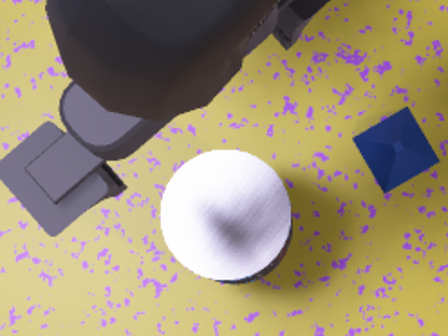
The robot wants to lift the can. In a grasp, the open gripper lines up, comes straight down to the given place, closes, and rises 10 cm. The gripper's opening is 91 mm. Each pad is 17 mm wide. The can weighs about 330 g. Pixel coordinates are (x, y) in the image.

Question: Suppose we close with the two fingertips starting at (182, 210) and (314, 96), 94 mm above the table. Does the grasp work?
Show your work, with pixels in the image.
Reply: Way in: a finger hits the can at (186, 221).
Answer: No
